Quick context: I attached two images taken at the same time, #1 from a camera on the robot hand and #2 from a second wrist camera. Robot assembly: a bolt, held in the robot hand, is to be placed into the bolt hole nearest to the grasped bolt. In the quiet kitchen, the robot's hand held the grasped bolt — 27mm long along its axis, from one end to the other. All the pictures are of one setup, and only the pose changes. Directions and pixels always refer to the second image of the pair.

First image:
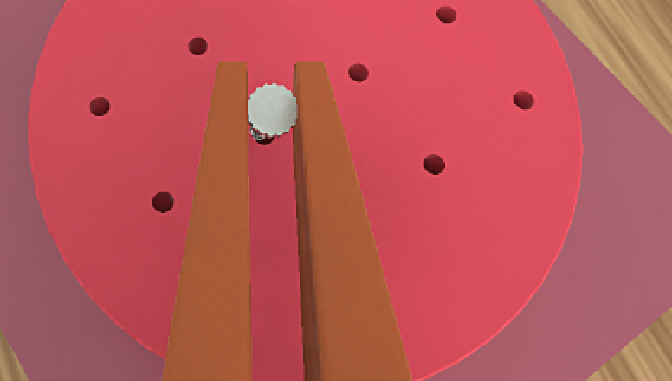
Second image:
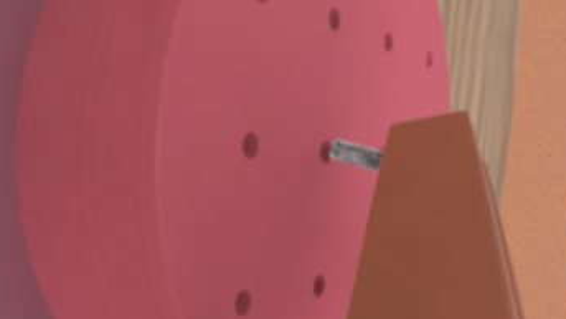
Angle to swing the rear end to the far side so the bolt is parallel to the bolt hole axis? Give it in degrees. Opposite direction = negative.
+4
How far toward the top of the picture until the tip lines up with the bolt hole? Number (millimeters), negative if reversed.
-1

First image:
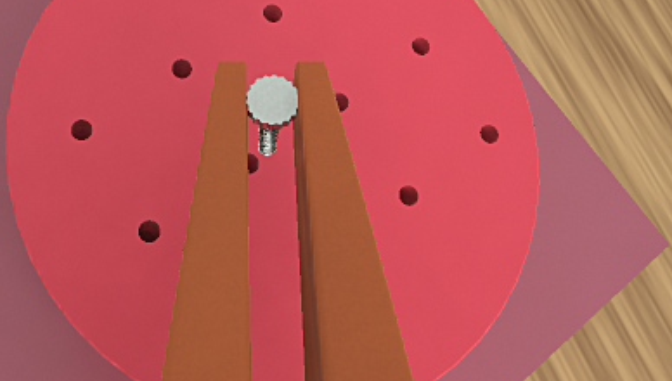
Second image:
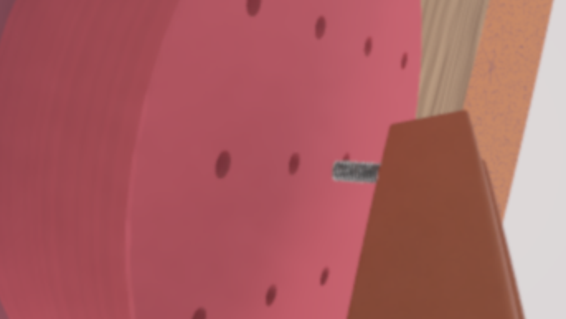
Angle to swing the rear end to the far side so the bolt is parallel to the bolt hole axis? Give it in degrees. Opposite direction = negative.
+6
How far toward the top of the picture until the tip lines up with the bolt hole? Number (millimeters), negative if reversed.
0

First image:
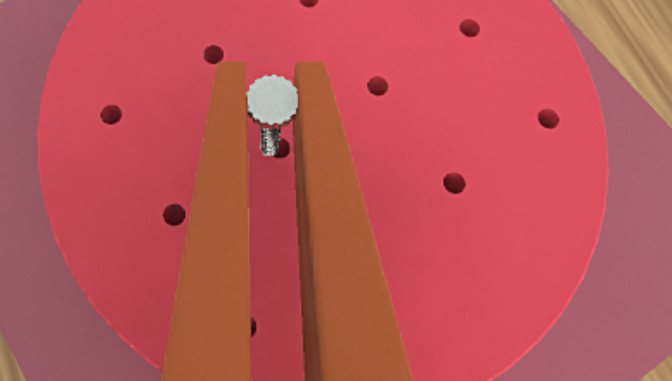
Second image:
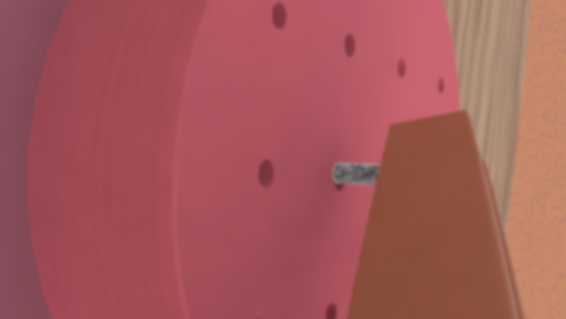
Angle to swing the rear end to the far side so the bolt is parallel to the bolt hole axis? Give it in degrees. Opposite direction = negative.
+1
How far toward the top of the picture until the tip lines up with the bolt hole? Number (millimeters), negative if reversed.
-1

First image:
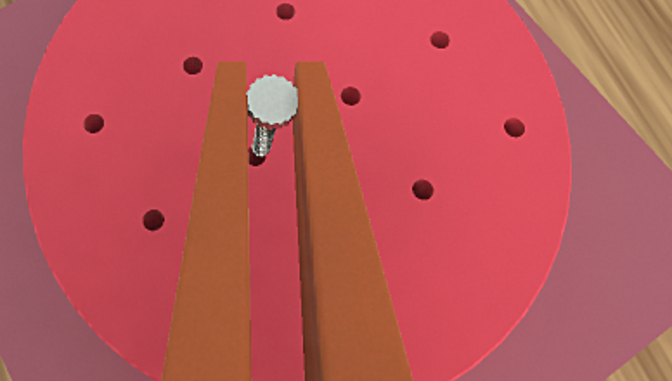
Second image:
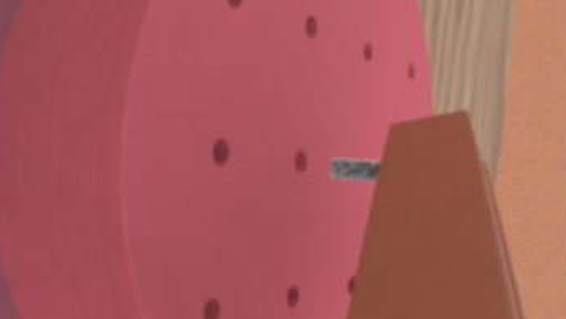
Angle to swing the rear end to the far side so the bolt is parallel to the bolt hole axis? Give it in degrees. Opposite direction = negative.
-2
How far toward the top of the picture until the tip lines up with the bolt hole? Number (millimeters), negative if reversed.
+1

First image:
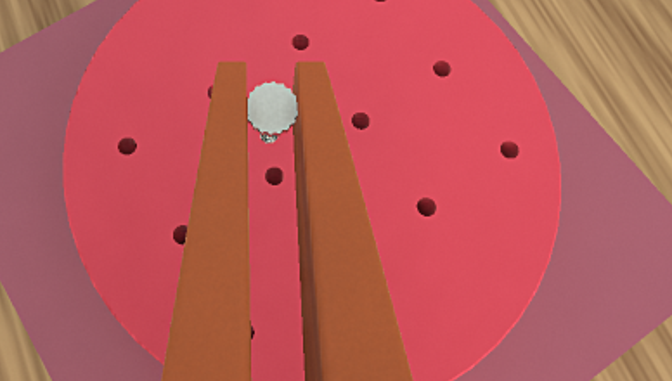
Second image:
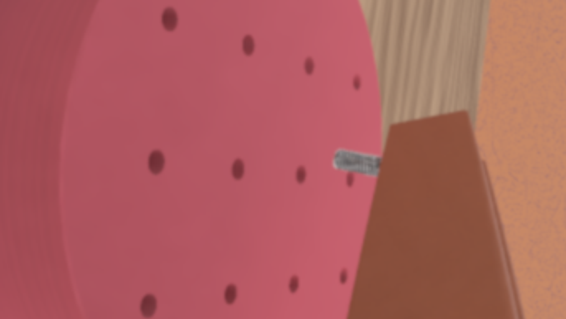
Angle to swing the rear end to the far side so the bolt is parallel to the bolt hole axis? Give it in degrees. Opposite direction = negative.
+6
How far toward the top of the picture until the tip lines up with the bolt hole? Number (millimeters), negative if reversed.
-3
